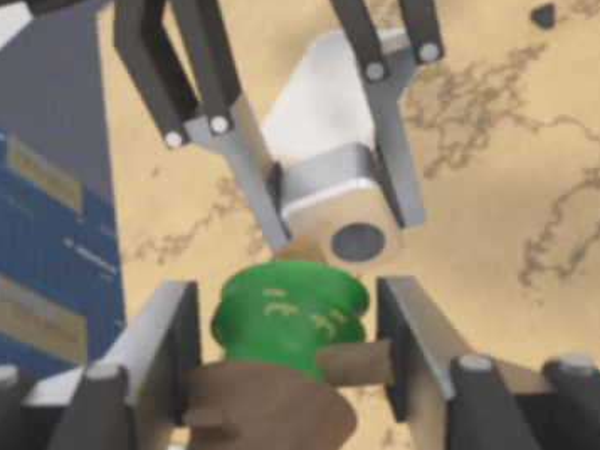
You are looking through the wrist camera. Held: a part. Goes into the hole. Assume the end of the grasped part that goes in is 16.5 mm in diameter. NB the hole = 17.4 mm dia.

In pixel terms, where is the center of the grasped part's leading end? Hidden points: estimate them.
[305, 245]
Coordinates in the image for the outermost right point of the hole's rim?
[385, 240]
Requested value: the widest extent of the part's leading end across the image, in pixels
30 px
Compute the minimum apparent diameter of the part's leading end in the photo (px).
20 px
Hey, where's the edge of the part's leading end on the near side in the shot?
[303, 234]
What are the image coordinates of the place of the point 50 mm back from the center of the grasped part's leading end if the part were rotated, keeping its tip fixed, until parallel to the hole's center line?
[315, 419]
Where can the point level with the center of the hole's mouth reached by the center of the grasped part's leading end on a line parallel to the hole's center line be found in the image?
[302, 186]
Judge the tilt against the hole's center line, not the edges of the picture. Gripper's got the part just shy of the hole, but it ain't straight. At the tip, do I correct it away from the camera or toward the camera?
Away
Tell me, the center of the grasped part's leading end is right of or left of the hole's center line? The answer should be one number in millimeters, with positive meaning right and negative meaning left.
-14.7
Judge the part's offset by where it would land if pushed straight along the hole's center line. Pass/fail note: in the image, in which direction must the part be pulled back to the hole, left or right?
Right
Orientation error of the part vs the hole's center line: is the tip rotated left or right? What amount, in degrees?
Right, 12 degrees
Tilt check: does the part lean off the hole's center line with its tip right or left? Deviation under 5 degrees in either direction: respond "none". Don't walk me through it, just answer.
Right
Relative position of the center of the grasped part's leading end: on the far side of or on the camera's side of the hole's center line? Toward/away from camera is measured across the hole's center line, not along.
Camera's side
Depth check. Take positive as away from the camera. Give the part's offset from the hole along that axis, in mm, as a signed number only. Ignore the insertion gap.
-24.7
